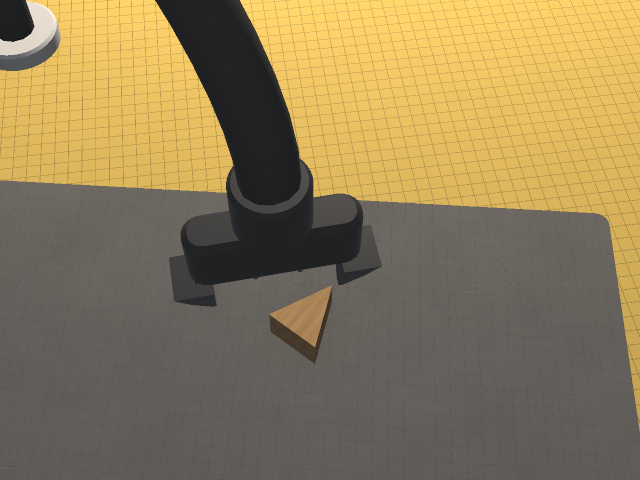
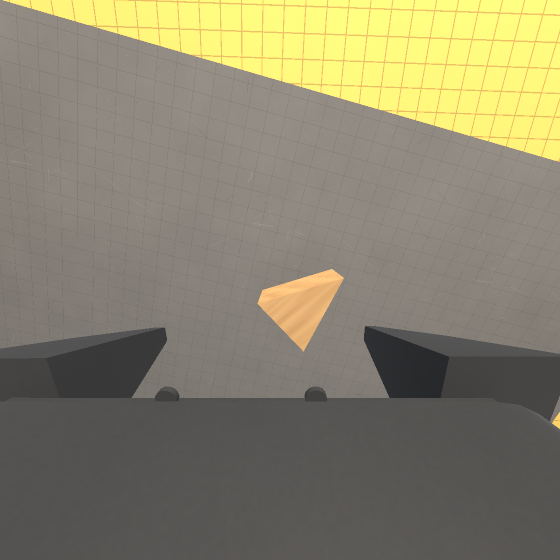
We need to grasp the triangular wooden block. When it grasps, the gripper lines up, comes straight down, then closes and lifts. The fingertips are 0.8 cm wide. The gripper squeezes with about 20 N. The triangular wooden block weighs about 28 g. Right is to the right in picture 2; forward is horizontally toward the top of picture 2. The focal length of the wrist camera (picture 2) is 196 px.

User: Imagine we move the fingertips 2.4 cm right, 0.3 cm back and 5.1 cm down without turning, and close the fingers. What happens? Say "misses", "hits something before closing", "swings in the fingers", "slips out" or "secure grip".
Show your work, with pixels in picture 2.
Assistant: Open fingertips: (236, 304) and (368, 303)
Their height above the table: 2.1 cm
Way in: clear.
The fingers overlap it by 1.2 cm from their tips.
Width at the pads: 5.2 cm
Once gripped, the pads press on it about 15° from head-on.
Weight: about 28 g
Center of mass: (299, 303), 0.5 cm horizontally from the middle of where it's gripped
The pads can hold that.
Answer: secure grip
